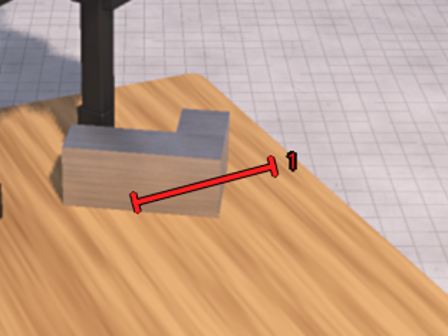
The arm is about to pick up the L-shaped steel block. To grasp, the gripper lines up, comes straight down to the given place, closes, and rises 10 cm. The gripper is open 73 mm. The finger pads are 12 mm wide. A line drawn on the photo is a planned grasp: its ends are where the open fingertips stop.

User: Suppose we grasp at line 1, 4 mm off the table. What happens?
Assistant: A finger hits the L-shaped steel block on the way in.
